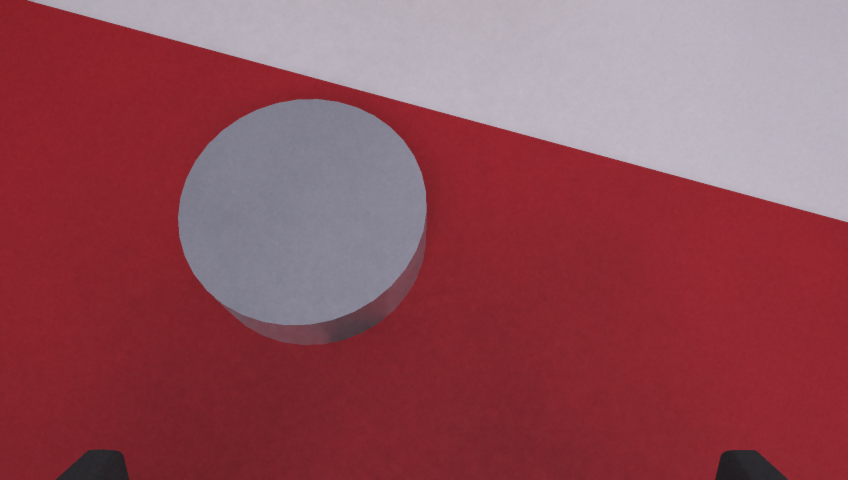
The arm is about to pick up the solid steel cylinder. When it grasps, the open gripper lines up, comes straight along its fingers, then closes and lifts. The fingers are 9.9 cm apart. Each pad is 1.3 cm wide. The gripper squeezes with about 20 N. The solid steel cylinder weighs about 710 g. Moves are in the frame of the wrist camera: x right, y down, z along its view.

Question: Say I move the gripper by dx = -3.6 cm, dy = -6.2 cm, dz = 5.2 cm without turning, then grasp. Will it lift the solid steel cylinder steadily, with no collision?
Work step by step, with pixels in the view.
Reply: Open fingertips: [78, 147] and [477, 147]
Their height above the table: 4.8 cm
Way in: clear.
Between the pads: nothing. They close 2.8 cm to the side of it.
Answer: No

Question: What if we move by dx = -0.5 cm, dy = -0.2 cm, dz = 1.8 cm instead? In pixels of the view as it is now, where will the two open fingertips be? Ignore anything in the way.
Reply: [146, 429] and [651, 429]

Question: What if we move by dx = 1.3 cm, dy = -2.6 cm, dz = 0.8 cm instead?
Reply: [220, 315] and [767, 315]

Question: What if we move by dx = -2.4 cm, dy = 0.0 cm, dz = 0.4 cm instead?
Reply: [1, 466] and [571, 466]

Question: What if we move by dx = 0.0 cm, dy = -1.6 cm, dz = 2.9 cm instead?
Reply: [189, 349] and [655, 350]
